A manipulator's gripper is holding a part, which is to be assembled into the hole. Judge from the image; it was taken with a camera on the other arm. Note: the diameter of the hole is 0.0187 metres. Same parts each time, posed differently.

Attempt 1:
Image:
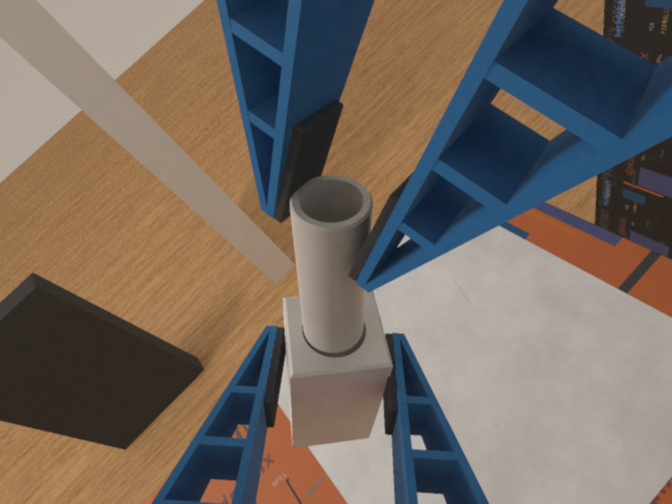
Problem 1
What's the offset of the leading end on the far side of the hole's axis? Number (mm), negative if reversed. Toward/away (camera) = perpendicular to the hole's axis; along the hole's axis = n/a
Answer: 0

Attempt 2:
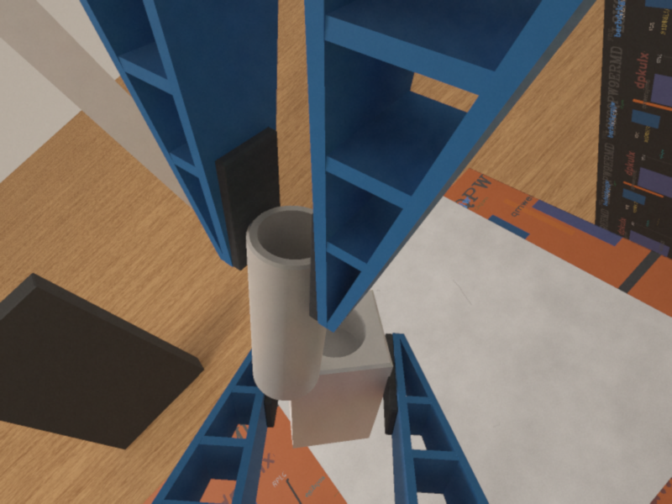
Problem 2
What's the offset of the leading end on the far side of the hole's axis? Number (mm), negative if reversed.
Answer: -15
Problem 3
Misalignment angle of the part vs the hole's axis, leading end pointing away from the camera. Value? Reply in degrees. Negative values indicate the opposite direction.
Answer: -4

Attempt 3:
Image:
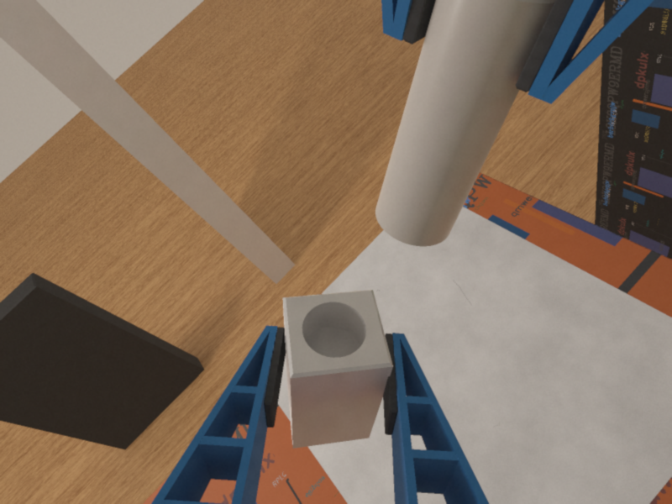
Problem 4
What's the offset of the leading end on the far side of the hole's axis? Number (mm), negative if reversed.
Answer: +6
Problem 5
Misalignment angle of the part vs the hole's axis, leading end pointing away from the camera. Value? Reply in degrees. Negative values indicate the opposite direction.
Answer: -1

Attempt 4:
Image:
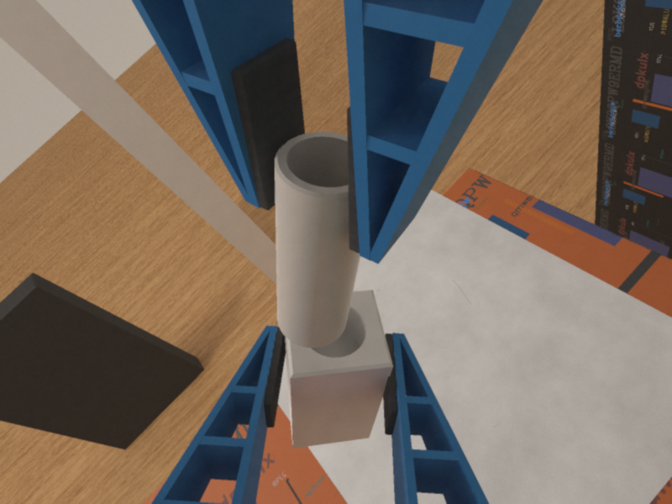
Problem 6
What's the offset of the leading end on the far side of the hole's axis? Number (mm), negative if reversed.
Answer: -8
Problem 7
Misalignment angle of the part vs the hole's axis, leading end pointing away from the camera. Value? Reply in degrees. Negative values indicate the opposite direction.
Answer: +1

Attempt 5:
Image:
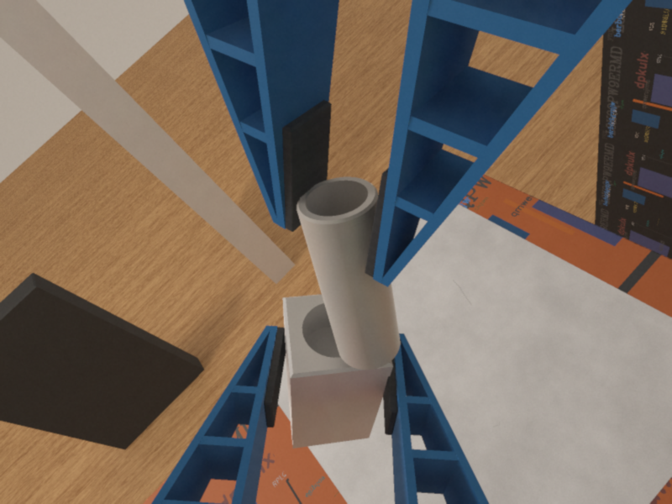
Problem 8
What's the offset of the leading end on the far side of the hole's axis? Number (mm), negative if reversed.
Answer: -4
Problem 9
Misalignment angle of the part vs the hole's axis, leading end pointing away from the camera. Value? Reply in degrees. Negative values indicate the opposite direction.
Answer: -7

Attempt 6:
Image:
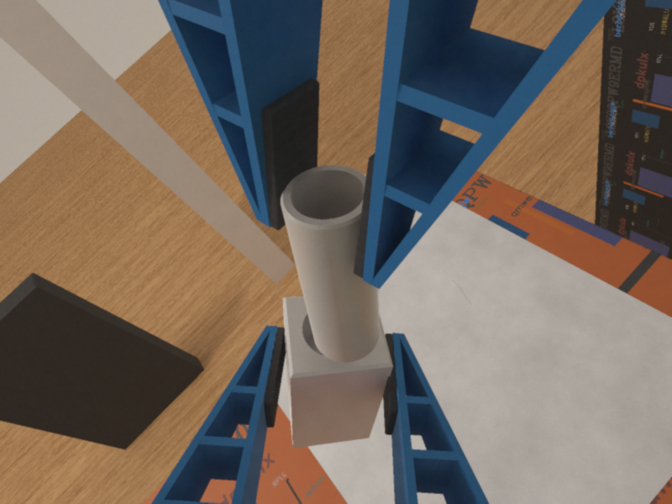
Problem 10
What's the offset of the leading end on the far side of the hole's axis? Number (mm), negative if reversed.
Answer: -7
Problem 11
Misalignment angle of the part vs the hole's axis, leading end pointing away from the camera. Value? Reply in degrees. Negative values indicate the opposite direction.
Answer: +2

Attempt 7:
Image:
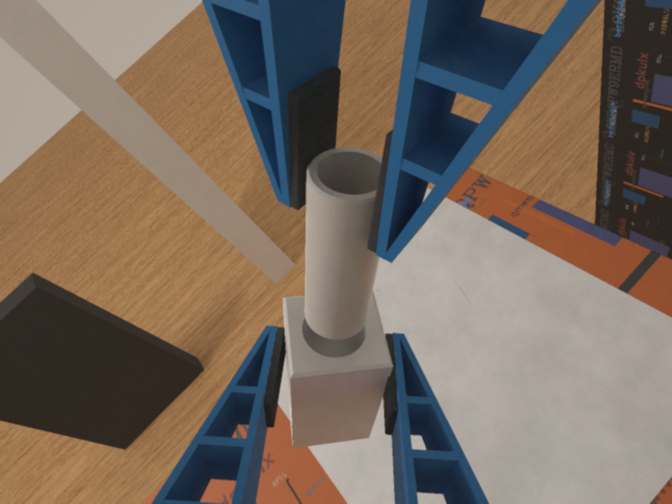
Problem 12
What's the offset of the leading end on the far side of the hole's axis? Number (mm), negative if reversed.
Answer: 0
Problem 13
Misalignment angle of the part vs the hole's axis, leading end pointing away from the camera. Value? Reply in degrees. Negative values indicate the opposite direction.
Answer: 0

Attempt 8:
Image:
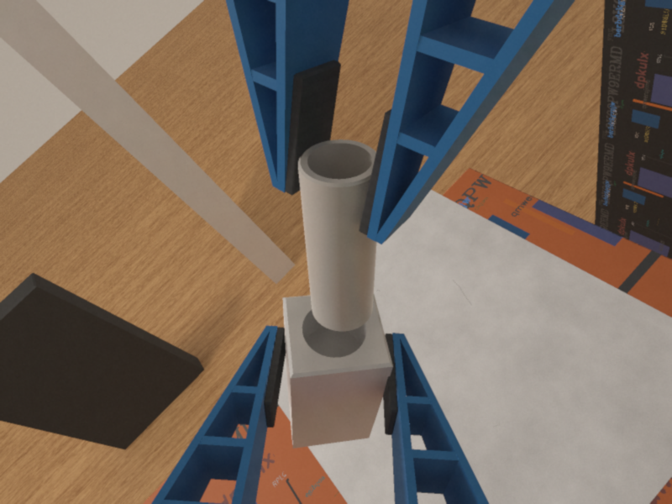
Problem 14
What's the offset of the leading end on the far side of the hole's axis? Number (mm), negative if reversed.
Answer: +3
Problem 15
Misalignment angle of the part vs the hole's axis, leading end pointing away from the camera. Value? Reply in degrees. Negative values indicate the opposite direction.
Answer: -3
